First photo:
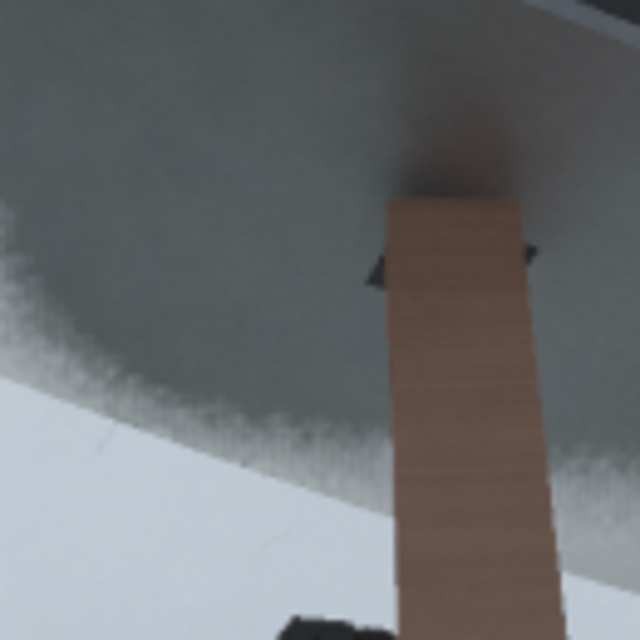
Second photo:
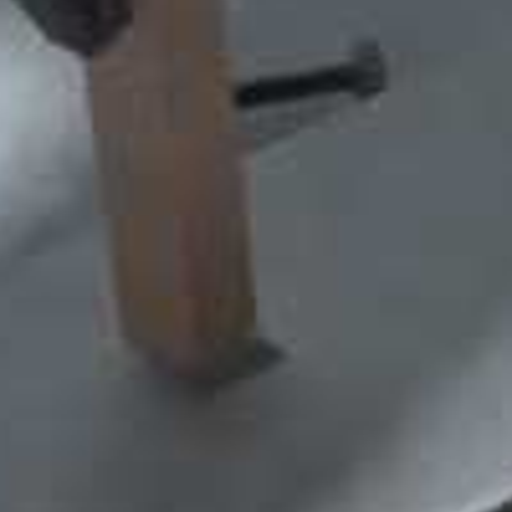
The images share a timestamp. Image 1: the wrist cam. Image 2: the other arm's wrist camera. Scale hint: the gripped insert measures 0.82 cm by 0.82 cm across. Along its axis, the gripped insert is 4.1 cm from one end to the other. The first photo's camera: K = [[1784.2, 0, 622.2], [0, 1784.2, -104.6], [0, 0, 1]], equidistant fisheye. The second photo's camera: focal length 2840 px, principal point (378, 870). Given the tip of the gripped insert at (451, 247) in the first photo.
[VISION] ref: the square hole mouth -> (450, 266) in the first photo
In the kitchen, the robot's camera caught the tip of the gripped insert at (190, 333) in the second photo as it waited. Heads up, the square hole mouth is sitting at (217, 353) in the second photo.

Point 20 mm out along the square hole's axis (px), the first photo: (415, 516)
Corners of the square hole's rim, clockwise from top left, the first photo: (413, 200), (540, 248), (485, 327), (364, 282)
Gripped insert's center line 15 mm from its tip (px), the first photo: (462, 425)
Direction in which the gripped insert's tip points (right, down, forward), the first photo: [-0.11, -0.53, 0.84]
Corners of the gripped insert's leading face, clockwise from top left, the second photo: (123, 342), (184, 299), (258, 324), (197, 369)
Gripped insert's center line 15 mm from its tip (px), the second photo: (170, 173)
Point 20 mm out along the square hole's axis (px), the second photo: (180, 159)
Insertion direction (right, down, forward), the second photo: [0.11, 0.64, 0.76]
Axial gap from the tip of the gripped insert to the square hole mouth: 1 mm
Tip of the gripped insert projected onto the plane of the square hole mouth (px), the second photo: (192, 342)
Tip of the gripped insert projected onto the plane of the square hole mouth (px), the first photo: (452, 236)
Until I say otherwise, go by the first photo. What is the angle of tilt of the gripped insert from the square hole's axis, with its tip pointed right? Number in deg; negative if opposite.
-8
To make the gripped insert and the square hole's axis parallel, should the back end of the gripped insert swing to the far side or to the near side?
Far side
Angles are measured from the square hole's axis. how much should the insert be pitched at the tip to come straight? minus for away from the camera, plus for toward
+4°
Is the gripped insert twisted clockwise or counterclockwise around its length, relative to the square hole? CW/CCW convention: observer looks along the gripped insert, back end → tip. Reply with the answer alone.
Counterclockwise
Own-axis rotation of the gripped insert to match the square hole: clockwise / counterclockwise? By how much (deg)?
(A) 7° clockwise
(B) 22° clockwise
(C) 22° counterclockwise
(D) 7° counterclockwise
B
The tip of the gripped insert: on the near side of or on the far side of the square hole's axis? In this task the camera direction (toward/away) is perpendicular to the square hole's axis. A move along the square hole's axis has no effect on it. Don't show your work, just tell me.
Near side
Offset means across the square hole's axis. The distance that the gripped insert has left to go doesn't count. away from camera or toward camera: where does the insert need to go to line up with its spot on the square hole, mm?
away from camera, 3 mm
